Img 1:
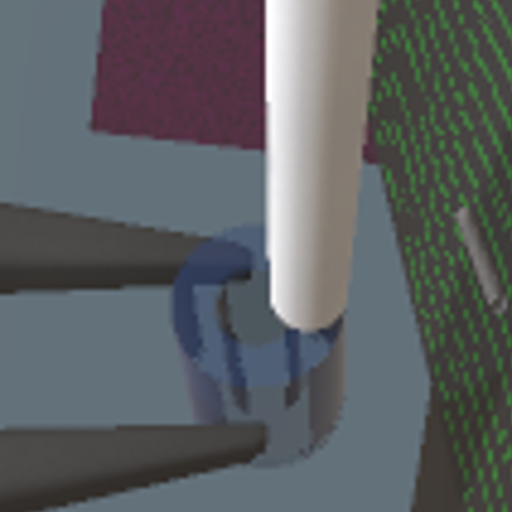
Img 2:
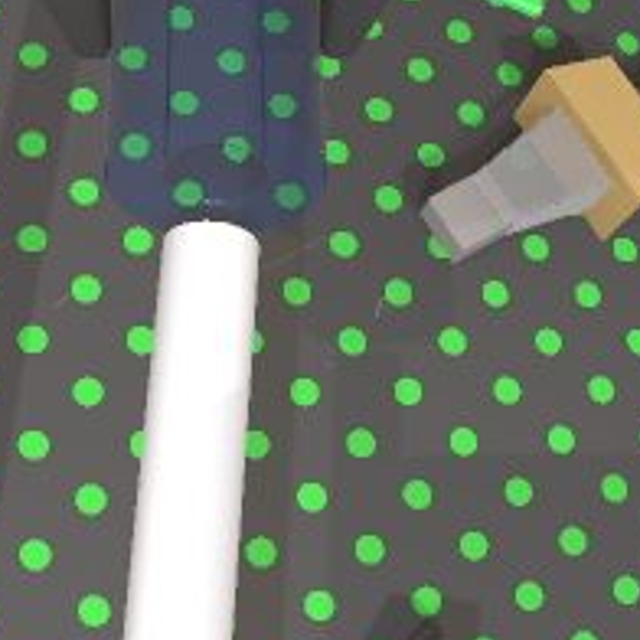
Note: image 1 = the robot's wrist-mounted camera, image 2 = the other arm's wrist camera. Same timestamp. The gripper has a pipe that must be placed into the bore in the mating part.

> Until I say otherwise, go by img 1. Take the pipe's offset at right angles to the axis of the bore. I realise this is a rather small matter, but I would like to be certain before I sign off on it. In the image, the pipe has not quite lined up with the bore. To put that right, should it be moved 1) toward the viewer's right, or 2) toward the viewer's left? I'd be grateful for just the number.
2

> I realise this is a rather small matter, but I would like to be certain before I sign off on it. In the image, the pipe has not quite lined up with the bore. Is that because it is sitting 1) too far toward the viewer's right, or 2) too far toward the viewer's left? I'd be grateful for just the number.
1

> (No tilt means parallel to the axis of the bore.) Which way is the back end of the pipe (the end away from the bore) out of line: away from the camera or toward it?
Toward it

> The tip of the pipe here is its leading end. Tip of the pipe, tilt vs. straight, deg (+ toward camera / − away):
-4°

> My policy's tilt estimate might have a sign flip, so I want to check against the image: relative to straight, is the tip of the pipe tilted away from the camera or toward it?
The tip is tilted away from the camera.
